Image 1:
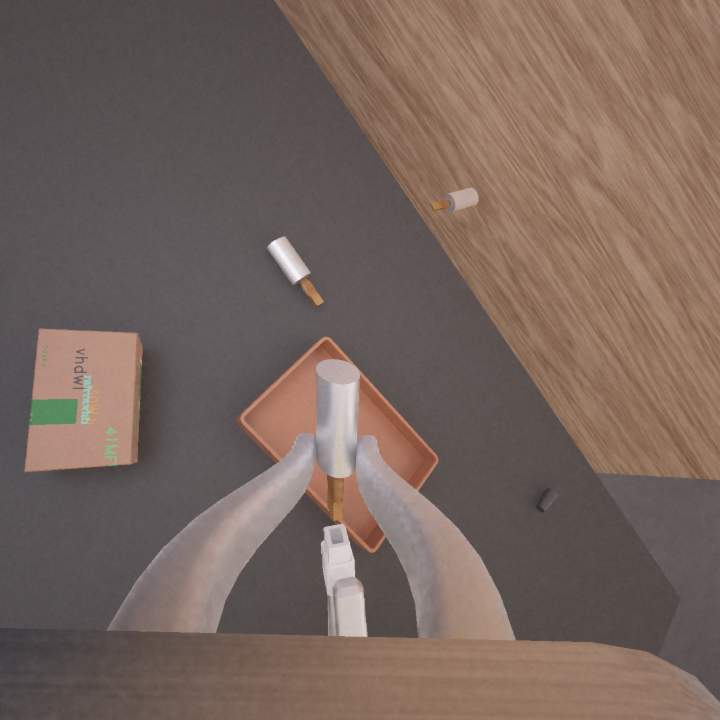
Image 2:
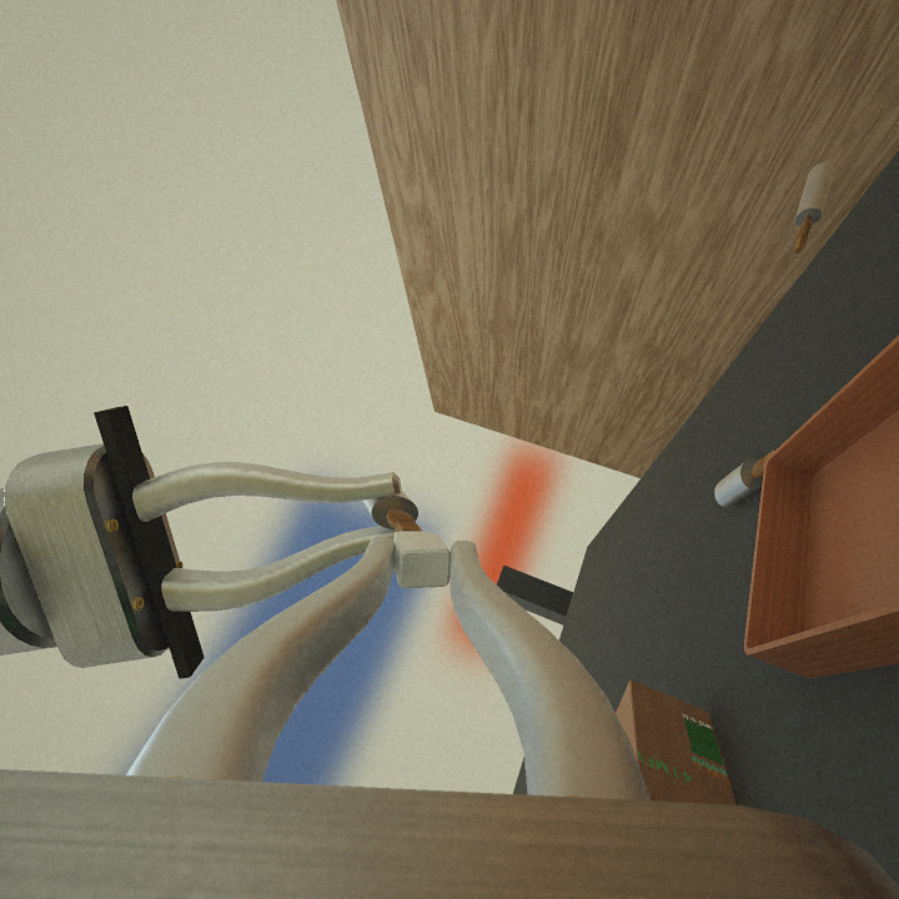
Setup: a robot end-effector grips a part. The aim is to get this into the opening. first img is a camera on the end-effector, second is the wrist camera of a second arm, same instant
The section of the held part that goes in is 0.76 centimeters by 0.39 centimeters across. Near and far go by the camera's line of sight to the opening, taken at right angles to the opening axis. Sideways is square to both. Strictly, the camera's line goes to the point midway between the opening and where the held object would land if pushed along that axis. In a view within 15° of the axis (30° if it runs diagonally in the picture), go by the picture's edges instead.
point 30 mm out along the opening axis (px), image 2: [399, 520]
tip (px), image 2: [411, 534]
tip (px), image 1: [334, 513]
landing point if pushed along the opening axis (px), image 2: [416, 543]

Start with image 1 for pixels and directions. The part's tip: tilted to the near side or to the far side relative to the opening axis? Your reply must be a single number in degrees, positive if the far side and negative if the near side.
5

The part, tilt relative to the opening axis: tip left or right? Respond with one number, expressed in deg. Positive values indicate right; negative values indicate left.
-3

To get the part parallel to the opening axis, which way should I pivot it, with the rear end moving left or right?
left
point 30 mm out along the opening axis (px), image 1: [333, 474]
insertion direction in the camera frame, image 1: [0.03, 0.94, 0.33]
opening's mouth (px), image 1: [336, 535]
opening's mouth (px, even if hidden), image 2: [412, 543]

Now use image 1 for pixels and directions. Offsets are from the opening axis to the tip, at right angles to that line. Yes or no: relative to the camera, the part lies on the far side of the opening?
Yes

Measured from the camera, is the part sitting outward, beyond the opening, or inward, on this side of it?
Outward
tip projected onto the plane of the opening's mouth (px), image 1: [335, 533]
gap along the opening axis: 10.1 mm

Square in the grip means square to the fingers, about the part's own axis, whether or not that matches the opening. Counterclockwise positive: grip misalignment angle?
+21°

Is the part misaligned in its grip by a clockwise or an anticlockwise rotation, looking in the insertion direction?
Anticlockwise
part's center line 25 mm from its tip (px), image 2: [396, 514]
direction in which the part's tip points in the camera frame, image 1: [-0.03, 0.92, 0.40]

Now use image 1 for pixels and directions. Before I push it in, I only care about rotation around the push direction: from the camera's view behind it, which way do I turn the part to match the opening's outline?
Clockwise

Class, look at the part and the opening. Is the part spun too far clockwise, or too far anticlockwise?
anticlockwise
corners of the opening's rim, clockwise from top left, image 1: [328, 529], [340, 527], [344, 542], [332, 544]
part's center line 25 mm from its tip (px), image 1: [335, 464]

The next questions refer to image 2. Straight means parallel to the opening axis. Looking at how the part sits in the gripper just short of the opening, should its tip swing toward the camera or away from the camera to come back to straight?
Its tip should swing 5° toward the camera.

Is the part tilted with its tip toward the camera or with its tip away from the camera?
It's tilted 5° with its tip away from the camera.
